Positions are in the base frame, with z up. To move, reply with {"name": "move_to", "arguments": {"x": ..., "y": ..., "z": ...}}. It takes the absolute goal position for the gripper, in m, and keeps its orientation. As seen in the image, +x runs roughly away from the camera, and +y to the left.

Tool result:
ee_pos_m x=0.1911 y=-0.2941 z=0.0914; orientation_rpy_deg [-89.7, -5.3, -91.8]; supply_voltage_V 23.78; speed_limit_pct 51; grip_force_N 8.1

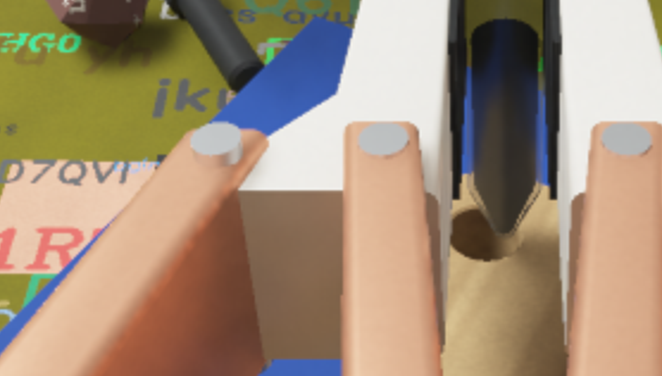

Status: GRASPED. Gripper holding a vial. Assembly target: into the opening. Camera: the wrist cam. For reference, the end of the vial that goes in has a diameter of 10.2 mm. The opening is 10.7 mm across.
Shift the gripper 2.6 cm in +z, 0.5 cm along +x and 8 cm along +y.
{"name": "move_to", "arguments": {"x": 0.1961, "y": -0.2141, "z": 0.1174}}
